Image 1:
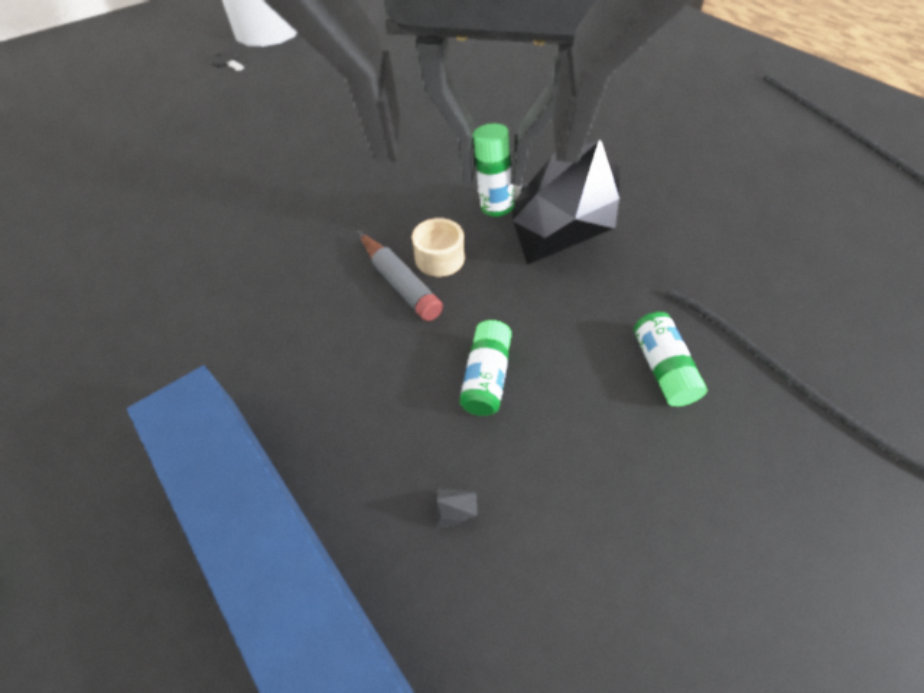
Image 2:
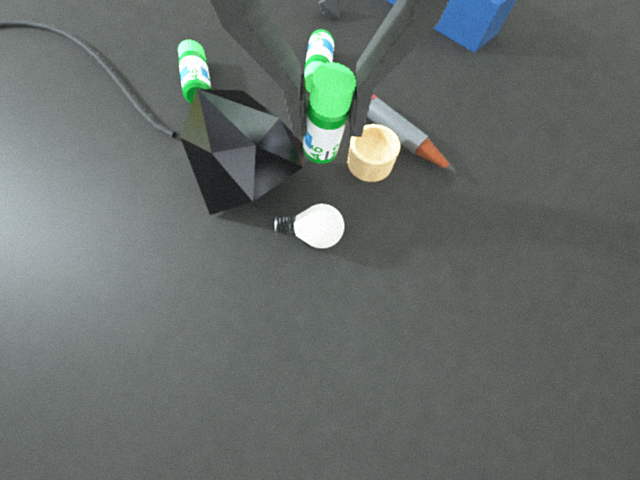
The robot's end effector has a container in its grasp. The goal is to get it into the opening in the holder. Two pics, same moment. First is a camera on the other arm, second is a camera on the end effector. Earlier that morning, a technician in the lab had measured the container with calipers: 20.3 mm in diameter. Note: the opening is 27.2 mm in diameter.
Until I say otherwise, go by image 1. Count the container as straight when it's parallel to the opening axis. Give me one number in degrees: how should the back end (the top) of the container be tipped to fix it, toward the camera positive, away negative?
+3°
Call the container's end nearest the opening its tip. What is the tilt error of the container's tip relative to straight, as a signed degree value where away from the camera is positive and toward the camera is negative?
-3°
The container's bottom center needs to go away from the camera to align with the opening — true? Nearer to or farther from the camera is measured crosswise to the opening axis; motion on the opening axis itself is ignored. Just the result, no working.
no
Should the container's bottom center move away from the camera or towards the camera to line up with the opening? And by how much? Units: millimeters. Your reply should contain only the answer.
towards, 11.3 mm
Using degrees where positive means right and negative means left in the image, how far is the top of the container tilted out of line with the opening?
-6°
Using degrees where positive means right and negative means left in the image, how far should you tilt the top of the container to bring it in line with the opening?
6°
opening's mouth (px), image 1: (437, 235)
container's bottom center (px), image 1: (497, 208)
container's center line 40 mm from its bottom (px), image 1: (492, 149)
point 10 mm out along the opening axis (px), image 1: (436, 222)
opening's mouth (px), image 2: (375, 143)
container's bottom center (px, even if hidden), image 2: (319, 150)
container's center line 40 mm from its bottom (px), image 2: (330, 97)
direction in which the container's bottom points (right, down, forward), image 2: [-0.13, 0.32, 0.94]
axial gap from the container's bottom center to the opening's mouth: 10.7 mm
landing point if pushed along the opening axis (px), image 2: (319, 162)
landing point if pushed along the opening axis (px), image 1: (497, 221)
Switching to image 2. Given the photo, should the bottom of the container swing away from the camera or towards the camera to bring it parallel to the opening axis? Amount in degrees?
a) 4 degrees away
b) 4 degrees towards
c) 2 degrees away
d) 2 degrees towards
d
